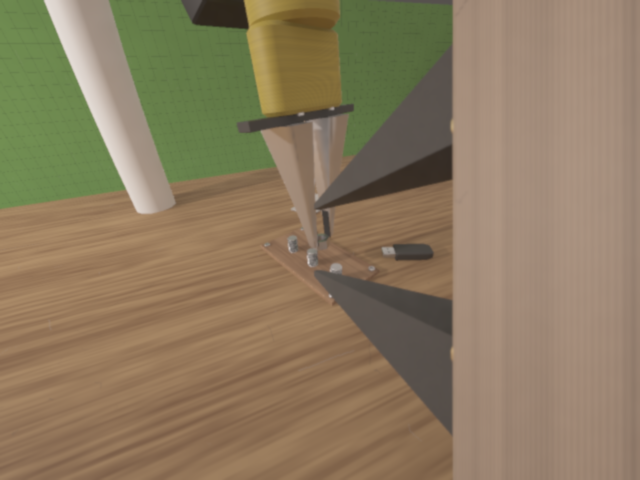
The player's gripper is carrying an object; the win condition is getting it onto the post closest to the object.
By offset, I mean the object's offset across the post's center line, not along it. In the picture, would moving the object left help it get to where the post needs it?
Yes
